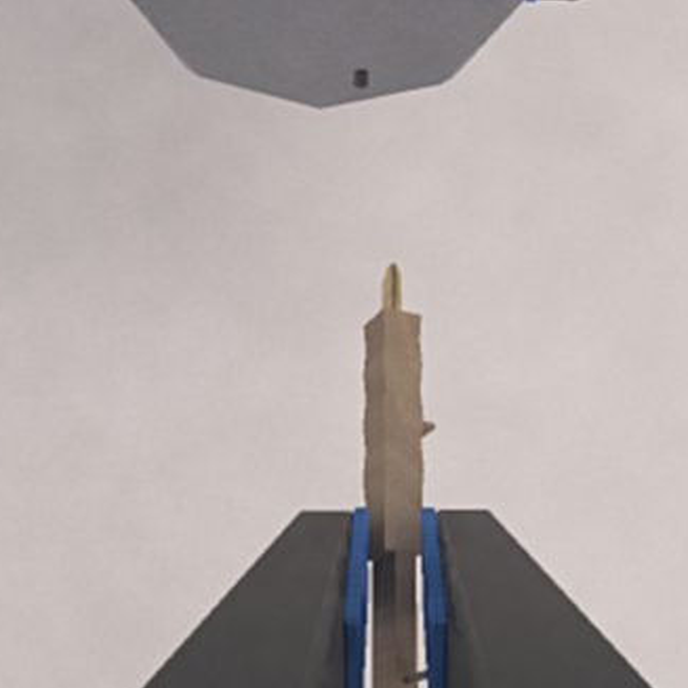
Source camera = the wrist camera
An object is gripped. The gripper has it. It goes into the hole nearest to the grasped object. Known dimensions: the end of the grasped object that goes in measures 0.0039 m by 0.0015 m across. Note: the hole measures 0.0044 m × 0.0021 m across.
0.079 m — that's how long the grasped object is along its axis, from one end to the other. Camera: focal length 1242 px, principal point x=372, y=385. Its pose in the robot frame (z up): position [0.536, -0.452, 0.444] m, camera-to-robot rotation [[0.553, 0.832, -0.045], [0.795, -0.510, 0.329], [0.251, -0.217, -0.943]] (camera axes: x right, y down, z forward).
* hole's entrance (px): x=361, y=78
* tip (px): x=391, y=265
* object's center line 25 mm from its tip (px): x=393, y=447
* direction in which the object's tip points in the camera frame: [0.00, -0.92, 0.39]
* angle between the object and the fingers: 55 degrees
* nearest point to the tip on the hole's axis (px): x=360, y=238
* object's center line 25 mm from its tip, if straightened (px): x=393, y=449
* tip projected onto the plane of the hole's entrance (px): x=390, y=112
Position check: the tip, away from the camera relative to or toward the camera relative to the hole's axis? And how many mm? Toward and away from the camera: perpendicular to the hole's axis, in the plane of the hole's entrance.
7.7 mm away
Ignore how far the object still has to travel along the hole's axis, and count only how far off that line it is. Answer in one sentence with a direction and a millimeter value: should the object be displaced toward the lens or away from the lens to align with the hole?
It should be displaced 7.7 mm toward the lens.
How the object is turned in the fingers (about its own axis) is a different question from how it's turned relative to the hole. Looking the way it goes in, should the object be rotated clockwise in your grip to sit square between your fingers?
No
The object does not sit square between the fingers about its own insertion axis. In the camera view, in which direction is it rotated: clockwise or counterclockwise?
Clockwise
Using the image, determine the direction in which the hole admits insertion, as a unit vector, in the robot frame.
[-0.79, 0.59, -0.14]
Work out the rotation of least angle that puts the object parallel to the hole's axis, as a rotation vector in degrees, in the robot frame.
[1, 2, 1]
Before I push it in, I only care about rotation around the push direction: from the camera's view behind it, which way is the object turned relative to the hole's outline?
Clockwise
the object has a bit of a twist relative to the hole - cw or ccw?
cw
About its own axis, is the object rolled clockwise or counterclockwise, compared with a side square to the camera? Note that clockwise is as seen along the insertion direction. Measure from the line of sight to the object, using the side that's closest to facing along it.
clockwise
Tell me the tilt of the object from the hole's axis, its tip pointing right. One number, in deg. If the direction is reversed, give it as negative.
0
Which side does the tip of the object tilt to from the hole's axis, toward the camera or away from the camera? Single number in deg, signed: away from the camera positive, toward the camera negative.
2
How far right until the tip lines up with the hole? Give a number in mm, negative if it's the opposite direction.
-3.9
